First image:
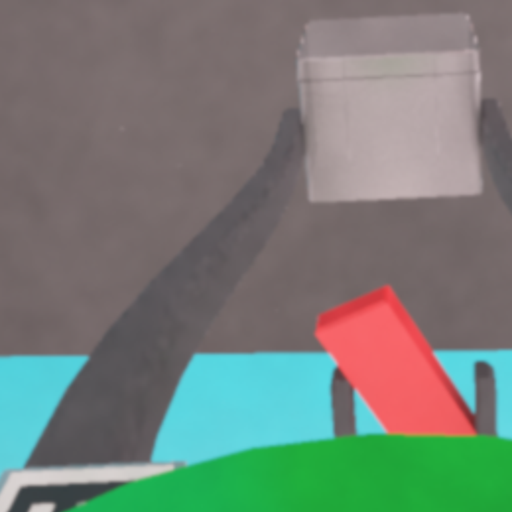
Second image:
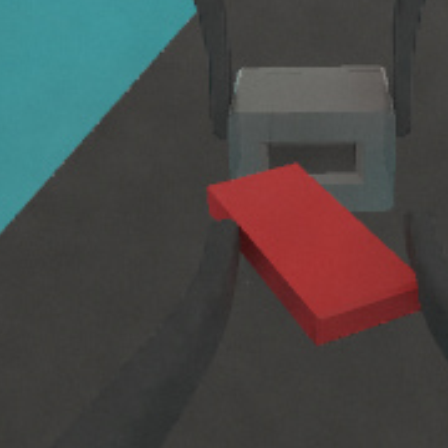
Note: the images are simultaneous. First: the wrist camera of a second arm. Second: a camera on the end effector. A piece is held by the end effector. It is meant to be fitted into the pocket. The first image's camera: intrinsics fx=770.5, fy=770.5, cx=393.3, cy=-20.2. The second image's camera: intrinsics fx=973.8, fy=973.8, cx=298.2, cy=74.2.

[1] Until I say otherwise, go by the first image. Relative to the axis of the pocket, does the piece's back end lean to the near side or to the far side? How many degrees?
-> Far side, 1°
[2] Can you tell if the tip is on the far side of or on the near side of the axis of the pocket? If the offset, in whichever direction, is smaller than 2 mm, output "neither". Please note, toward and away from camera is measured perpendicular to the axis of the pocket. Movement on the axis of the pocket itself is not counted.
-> Near side
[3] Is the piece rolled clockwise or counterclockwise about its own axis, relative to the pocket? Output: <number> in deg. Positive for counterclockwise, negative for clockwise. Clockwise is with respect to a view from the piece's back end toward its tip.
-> 3
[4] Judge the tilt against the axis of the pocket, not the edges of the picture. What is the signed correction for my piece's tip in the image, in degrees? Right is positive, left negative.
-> 26°
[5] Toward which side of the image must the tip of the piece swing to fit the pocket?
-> Right
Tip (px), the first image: (350, 307)
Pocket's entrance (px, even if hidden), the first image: (394, 169)
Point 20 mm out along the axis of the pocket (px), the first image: (399, 250)
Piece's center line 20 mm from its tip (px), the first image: (395, 371)
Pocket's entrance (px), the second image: (312, 162)
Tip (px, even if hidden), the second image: (251, 186)
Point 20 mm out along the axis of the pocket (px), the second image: (312, 205)
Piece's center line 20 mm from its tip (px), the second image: (299, 236)
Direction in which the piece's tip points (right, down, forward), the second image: [-0.43, -0.31, 0.85]
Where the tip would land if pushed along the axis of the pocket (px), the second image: (259, 128)
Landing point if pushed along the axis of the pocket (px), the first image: (342, 191)
